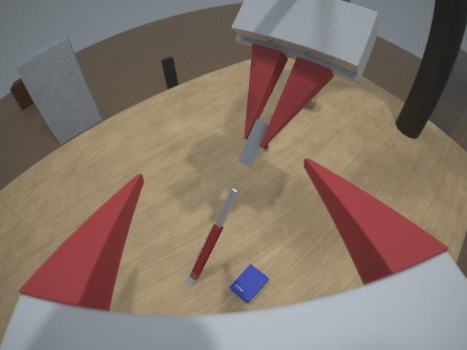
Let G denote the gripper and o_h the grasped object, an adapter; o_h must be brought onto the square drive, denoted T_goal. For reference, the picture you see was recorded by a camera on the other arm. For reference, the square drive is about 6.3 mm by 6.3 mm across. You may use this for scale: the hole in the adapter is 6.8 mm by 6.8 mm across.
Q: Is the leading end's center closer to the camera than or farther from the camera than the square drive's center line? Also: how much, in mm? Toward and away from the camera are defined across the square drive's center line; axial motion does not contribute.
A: Unclear from this view: probably between 1.0 mm closer and 10.0 mm farther. I'd look again from closer, or from another side.
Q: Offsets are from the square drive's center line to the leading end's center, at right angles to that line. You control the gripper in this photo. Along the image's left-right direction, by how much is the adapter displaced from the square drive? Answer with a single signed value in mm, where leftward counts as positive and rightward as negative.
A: +2.6 mm
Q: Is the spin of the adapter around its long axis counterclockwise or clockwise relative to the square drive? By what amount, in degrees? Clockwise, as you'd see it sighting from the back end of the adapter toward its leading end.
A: Can't tell exactly from this view: somewhere between 2° clockwise and 28° counterclockwise. I'd look again from closer, or from another side.
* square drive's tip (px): (236, 189)
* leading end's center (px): (245, 163)
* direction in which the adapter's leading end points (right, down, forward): [-0.39, 0.86, 0.33]
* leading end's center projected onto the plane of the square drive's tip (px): (233, 187)
